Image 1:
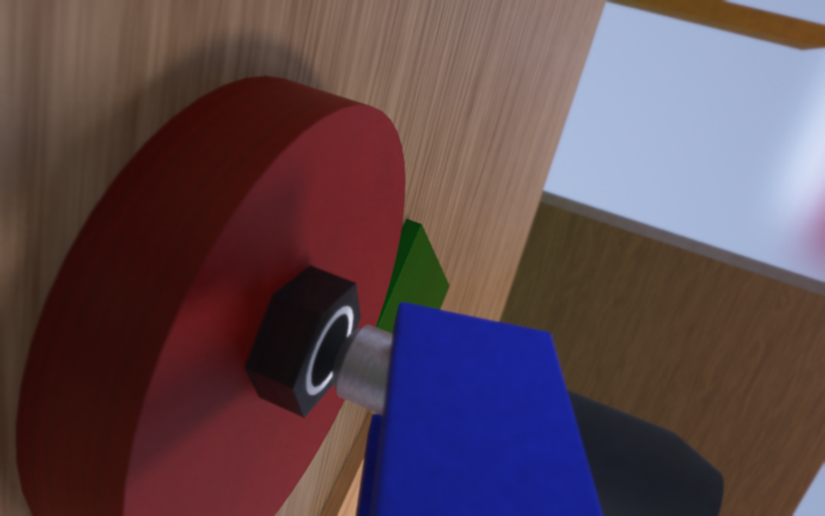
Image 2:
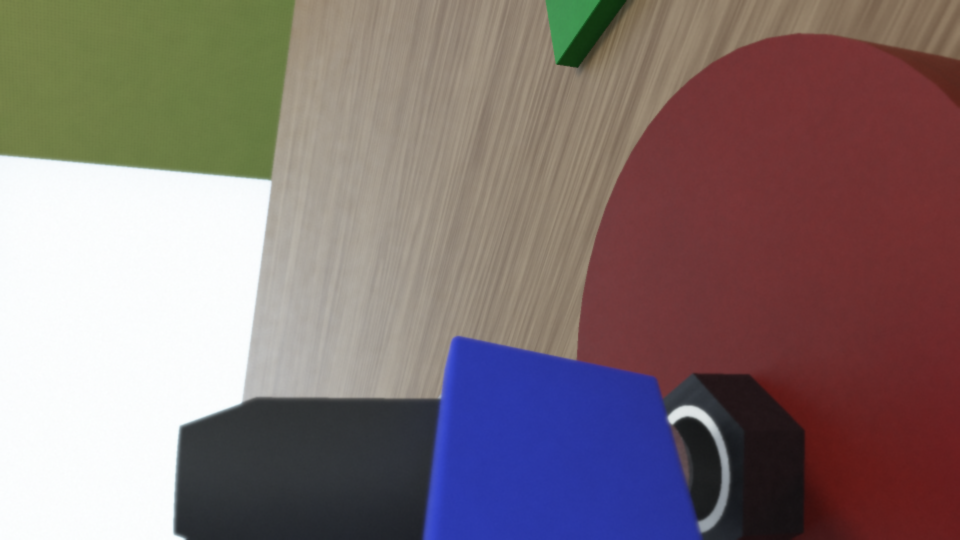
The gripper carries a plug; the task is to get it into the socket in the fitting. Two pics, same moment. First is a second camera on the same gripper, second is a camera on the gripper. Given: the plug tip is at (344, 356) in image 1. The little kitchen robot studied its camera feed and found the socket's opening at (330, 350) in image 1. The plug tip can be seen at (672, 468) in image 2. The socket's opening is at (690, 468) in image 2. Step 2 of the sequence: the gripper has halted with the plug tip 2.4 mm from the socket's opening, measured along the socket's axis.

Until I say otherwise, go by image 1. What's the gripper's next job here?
It's lined up and straight, so guide it straight in.
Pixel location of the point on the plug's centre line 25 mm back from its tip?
(501, 421)
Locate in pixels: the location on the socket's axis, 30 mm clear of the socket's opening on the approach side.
(518, 429)
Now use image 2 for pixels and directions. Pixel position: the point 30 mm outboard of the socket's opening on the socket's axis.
(444, 474)
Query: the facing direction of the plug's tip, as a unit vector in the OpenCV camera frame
[0.94, 0.06, 0.34]
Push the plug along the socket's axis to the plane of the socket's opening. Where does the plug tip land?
(690, 467)
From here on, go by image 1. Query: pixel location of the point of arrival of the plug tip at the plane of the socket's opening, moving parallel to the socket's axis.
(330, 350)
